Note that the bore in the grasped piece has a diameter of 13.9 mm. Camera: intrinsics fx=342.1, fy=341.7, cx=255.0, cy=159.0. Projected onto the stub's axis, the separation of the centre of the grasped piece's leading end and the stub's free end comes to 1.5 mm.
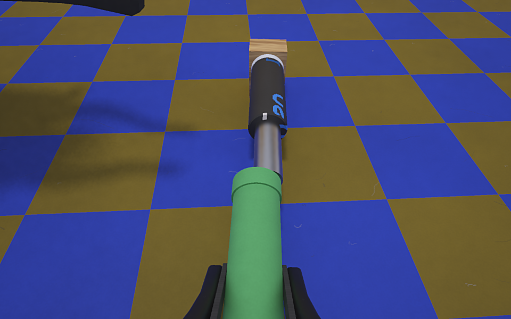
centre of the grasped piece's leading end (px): [256, 183]
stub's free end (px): [268, 180]
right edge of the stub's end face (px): [283, 180]
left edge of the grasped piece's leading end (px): [232, 182]
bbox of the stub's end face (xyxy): [253, 170, 283, 190]
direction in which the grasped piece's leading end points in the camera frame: [0.02, -0.70, 0.71]
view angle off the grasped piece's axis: 49°
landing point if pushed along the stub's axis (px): [256, 180]
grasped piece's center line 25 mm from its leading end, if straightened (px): [255, 233]
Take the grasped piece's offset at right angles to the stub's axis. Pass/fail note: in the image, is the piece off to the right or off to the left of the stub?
Off to the left
